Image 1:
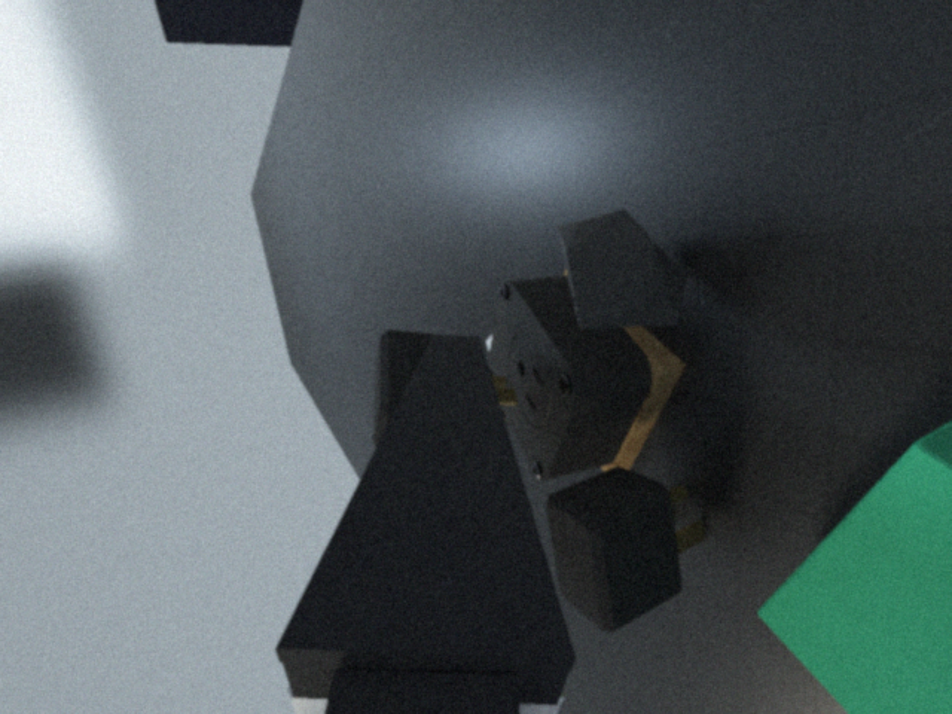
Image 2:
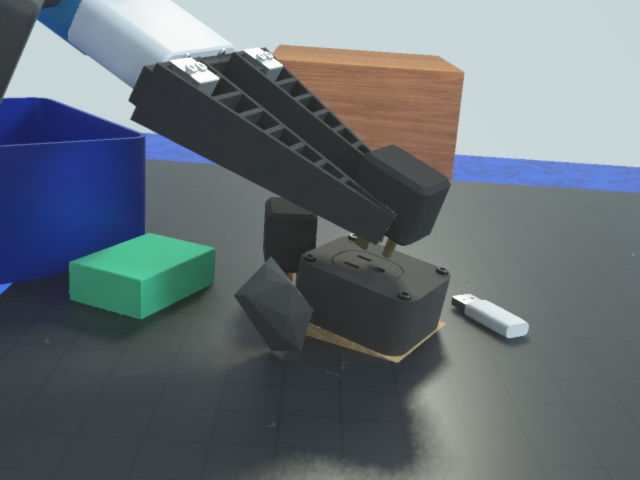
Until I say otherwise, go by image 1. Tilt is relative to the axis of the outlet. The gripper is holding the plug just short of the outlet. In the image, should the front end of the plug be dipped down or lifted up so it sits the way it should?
up
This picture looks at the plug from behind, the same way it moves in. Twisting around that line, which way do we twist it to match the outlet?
Counterclockwise.
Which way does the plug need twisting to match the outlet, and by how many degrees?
Counterclockwise, 6.4°
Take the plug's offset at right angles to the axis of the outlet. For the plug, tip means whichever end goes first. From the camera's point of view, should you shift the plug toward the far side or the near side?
The near side
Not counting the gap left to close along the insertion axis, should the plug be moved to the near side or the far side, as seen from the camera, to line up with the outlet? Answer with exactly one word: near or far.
near
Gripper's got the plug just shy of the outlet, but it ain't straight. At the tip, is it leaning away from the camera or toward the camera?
Toward
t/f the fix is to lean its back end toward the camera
true
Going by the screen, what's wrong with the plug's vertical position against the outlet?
It's low
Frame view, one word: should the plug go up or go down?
up
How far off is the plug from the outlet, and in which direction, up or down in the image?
4.6 mm down
